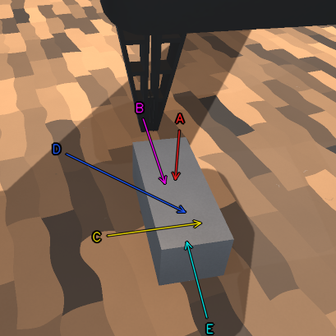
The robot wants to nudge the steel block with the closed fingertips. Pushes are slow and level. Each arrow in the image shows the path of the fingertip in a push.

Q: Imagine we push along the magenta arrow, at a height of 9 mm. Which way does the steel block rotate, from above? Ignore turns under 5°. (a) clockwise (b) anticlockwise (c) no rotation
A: c
